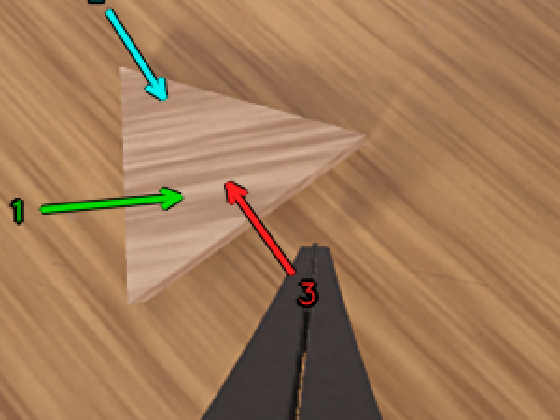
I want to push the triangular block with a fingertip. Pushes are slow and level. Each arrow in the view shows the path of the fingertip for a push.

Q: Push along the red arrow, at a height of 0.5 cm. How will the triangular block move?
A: It slides along with almost no turn.
